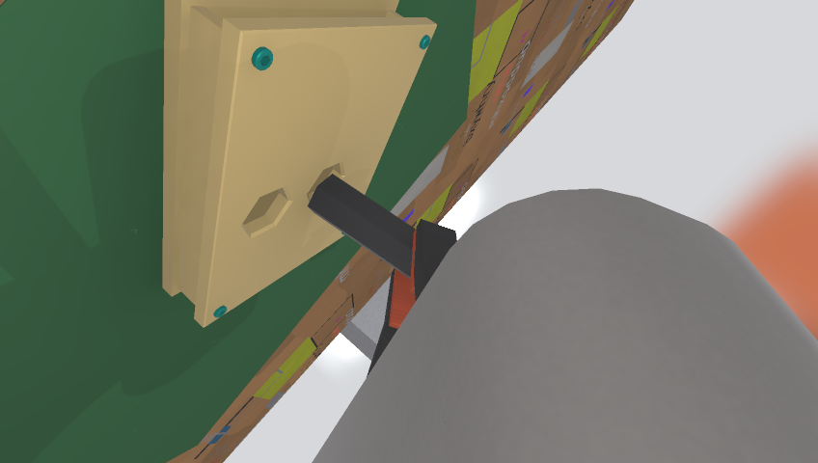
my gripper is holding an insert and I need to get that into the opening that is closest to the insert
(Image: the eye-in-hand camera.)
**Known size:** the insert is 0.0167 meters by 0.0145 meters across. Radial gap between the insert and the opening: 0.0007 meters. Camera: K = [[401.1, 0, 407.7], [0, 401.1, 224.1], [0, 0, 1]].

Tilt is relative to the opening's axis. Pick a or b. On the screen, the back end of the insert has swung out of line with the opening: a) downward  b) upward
b
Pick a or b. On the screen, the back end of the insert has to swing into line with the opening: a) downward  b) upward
a
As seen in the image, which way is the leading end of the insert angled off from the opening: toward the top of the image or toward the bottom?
bottom
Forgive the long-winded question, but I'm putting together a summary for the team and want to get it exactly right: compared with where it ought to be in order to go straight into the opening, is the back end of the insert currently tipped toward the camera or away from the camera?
Away
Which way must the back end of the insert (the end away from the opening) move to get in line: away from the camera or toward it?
Toward it
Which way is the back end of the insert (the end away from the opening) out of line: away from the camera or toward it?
Away from the camera
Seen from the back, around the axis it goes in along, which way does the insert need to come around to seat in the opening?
Clockwise
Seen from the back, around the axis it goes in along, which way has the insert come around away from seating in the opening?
Counterclockwise
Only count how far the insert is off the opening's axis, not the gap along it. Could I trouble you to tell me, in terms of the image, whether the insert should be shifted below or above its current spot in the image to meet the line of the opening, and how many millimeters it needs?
Above, 3.4 mm
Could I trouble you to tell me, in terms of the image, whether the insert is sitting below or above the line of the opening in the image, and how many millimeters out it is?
Below, 3.4 mm
